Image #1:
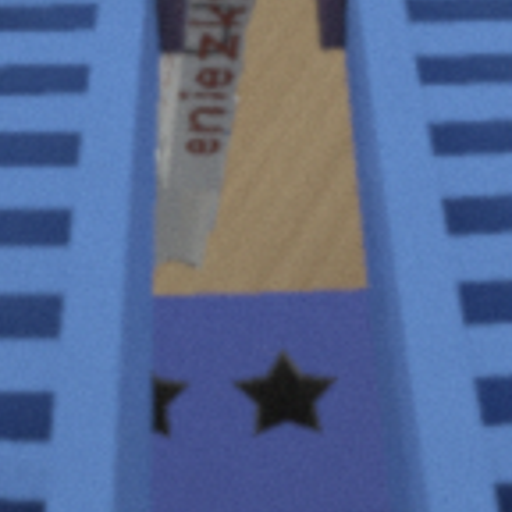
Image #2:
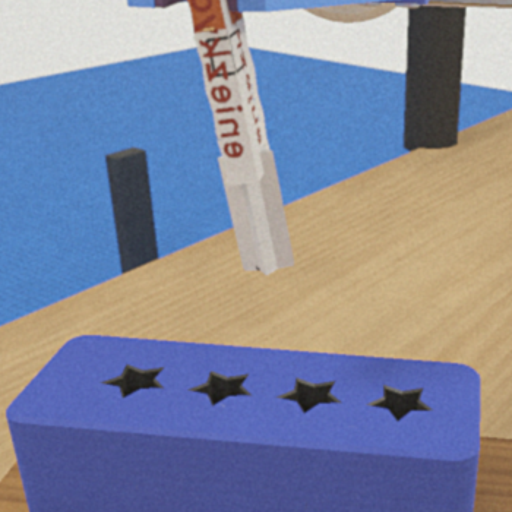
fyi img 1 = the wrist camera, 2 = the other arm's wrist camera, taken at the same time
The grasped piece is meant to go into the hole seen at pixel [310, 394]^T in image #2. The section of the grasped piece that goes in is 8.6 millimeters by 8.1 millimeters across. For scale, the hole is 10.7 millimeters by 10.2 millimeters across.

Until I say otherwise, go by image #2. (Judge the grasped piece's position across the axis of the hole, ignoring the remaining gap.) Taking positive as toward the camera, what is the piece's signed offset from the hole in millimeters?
+1.0 mm
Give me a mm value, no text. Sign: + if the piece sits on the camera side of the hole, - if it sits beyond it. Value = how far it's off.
1.0
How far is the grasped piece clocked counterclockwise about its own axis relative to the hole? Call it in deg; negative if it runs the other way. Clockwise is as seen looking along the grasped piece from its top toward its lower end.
+5
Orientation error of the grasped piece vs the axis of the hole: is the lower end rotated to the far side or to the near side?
near side
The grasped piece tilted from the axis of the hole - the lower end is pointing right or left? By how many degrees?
right, 9°
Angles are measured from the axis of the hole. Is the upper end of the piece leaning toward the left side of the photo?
Yes
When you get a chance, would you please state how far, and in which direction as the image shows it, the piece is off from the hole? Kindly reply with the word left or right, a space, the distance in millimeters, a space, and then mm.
left 6.2 mm
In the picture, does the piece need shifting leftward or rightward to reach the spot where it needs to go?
It needs shifting rightward.
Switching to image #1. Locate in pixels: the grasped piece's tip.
[171, 240]
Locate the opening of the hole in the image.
[138, 398]
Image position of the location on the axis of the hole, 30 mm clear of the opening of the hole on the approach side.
[105, 237]
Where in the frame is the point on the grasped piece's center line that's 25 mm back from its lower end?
[197, 57]
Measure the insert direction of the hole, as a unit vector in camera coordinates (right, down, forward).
[-0.05, 0.77, 0.64]
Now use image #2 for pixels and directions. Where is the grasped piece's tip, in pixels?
[270, 265]
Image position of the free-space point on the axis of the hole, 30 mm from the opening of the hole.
[307, 242]
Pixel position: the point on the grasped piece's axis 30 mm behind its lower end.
[231, 79]
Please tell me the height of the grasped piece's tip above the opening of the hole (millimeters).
26.5 mm
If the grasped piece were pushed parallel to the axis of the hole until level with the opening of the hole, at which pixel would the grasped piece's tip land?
[276, 398]
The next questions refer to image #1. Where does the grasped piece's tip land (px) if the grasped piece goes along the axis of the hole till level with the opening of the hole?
[189, 380]
